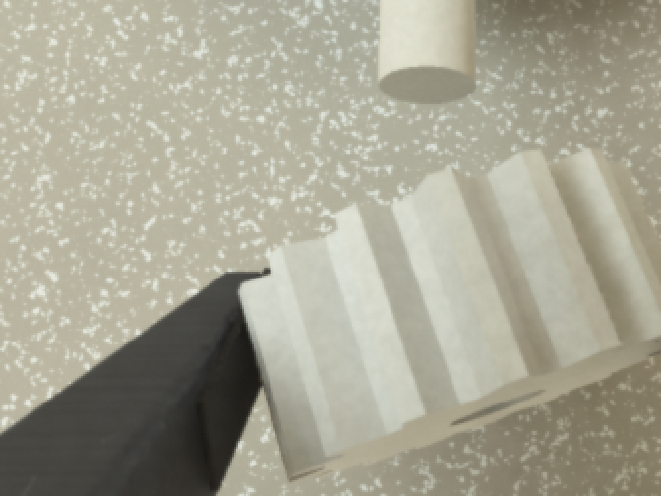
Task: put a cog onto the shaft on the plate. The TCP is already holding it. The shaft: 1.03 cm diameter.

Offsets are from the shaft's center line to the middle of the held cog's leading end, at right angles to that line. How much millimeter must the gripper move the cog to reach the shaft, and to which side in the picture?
1 mm to the left
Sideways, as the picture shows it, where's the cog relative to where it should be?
Too far right
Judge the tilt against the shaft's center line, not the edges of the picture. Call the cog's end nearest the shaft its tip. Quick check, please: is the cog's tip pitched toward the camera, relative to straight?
No
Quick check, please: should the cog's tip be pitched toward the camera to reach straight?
Yes
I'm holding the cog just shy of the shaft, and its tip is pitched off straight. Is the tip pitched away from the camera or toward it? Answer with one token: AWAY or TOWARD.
AWAY
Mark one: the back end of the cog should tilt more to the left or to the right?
left
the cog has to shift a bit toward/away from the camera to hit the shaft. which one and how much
toward, 7 mm
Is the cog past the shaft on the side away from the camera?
Yes
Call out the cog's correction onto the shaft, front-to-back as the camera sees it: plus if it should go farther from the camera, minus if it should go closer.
-7 mm
